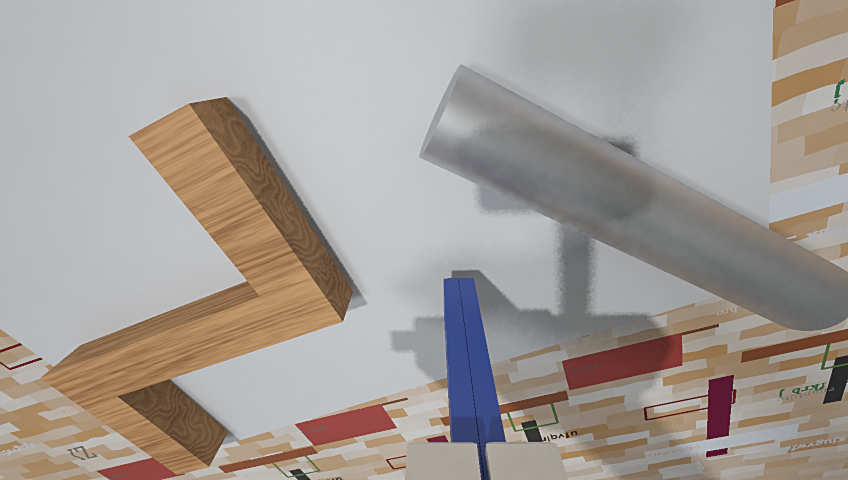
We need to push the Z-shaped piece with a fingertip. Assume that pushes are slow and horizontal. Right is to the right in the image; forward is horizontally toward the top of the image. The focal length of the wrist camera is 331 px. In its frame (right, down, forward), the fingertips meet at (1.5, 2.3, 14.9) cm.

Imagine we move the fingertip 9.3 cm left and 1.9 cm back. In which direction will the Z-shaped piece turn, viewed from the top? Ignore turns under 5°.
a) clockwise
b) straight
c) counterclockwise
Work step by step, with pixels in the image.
The push goes from (457, 290) to (264, 319).
In the image, it goes mostly left.
The center of mass is at (195, 334).
The push's line passes through the center of mass.
Pushing left, through the center of mass, slides it with almost no turn.
Answer: b
